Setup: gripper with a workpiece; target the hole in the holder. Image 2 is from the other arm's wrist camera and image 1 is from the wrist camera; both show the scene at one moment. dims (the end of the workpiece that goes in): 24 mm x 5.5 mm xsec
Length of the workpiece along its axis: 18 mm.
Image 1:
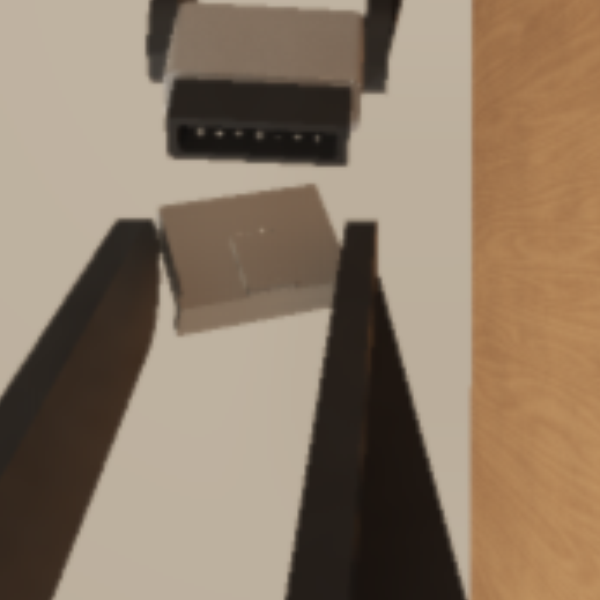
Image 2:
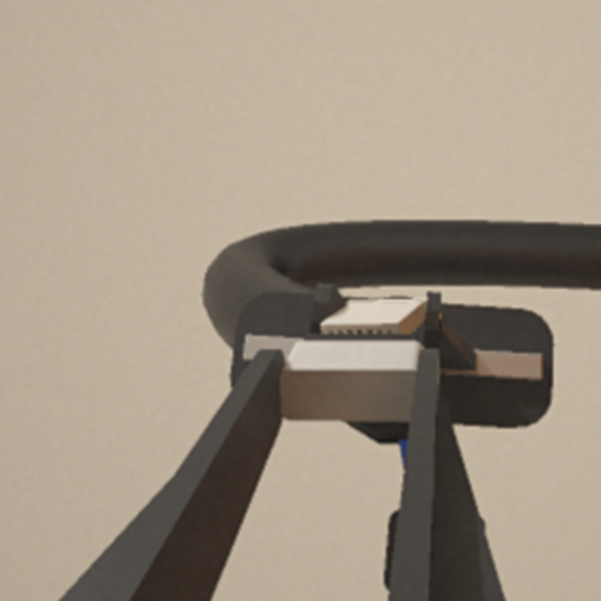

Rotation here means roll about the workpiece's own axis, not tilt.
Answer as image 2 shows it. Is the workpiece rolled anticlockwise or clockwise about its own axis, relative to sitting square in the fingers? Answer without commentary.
anticlockwise
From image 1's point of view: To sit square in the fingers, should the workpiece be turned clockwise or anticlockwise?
anticlockwise
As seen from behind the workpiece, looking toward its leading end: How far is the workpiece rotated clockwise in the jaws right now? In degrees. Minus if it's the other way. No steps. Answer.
+14
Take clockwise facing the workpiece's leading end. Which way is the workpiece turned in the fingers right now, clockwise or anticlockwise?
anticlockwise
